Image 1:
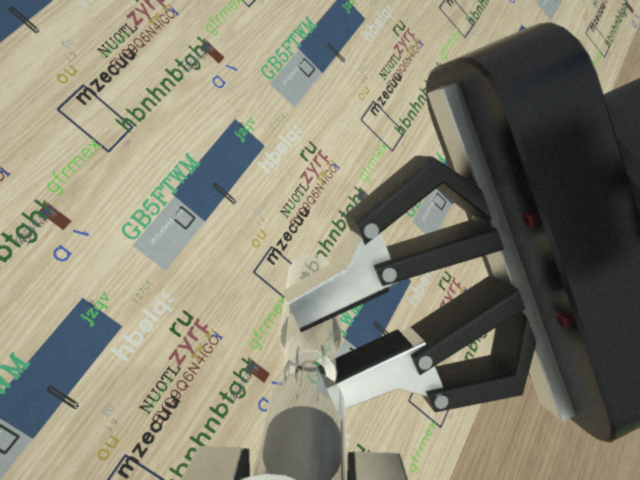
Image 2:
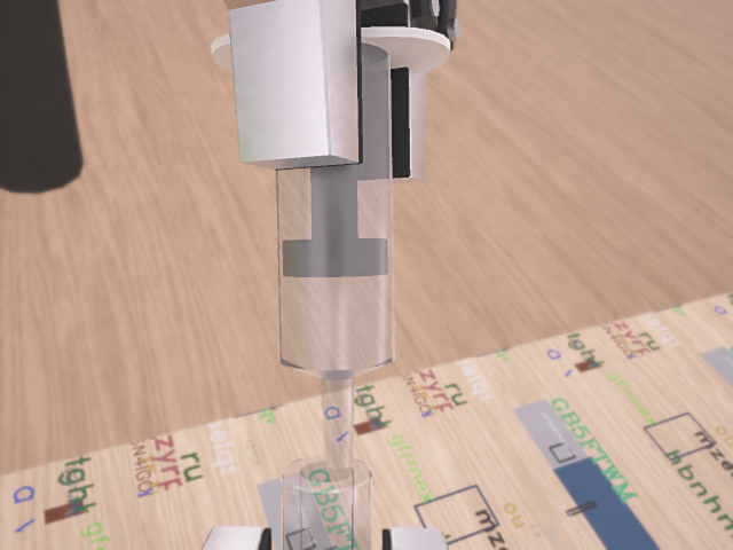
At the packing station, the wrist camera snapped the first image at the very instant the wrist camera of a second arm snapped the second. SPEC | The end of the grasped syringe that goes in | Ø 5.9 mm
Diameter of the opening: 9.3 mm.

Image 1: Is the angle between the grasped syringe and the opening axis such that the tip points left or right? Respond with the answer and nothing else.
right

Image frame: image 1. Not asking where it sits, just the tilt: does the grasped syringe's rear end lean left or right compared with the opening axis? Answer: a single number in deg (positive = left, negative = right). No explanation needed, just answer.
+3
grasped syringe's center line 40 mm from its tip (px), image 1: [301, 459]
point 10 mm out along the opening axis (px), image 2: [326, 415]
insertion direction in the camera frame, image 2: [0.00, 1.00, 0.09]

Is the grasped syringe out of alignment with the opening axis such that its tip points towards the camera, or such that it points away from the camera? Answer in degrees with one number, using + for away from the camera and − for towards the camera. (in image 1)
-2
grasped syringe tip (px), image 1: [310, 370]
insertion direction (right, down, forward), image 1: [-0.01, -0.22, 0.98]
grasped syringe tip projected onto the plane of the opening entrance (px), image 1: [310, 367]

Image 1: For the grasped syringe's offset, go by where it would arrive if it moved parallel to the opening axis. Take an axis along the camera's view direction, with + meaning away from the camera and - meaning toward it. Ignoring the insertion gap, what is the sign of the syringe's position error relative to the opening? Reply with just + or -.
-
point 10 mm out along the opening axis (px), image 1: [310, 391]
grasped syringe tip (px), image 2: [338, 464]
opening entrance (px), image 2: [327, 471]
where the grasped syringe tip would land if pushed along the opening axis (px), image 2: [338, 473]
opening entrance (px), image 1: [310, 374]
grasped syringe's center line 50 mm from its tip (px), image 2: [333, 173]
